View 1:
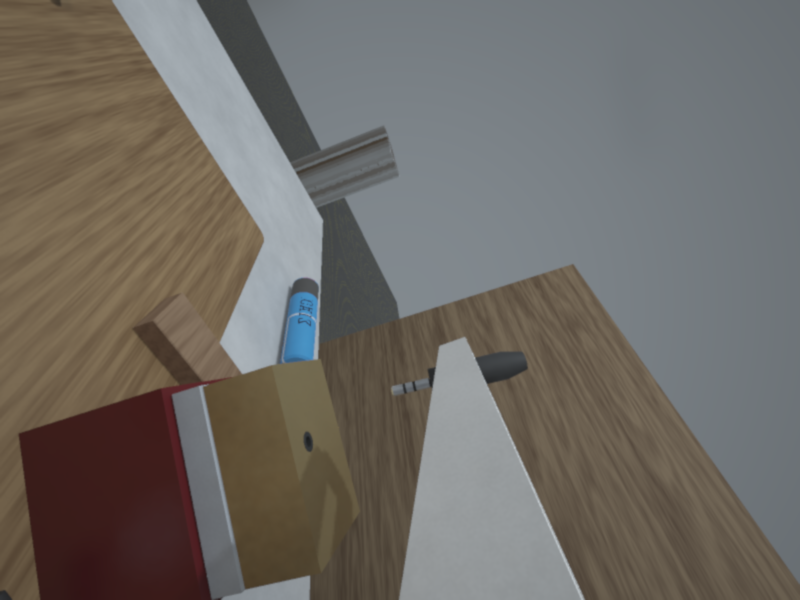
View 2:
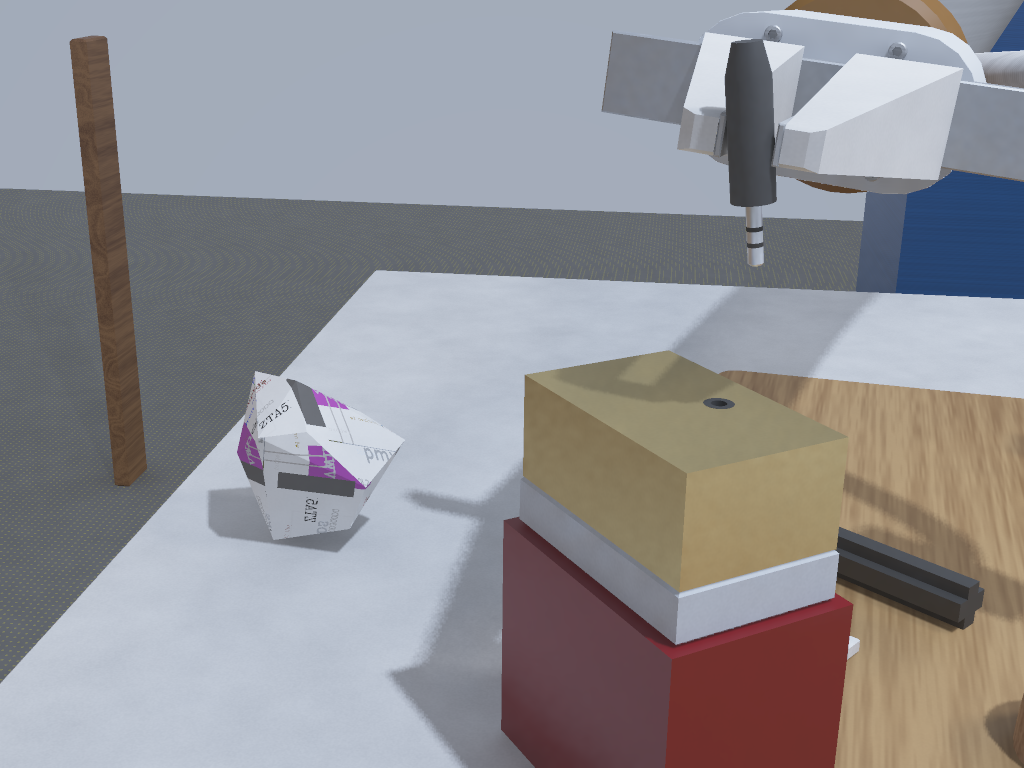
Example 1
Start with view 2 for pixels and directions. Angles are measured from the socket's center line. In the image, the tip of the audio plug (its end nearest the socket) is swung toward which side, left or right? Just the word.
right

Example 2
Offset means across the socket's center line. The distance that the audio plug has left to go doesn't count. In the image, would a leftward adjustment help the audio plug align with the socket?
Yes

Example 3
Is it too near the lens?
Yes
